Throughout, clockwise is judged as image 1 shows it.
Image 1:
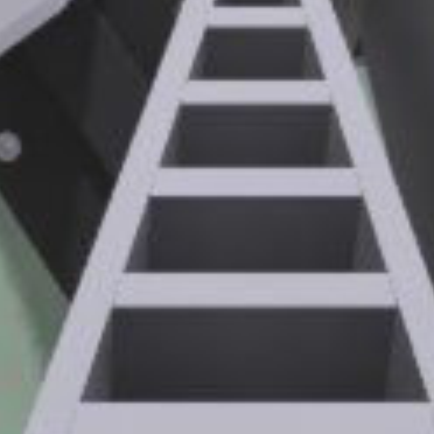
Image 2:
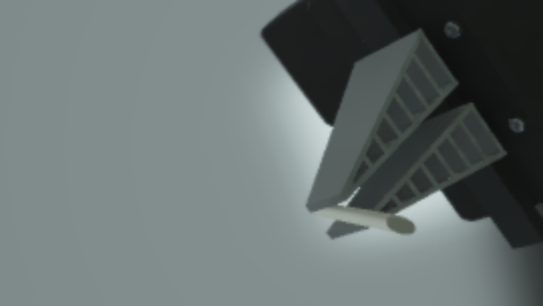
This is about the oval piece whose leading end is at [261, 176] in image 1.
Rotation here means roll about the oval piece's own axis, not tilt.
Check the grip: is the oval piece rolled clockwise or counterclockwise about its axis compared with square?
Clockwise

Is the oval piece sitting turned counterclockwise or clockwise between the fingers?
Clockwise
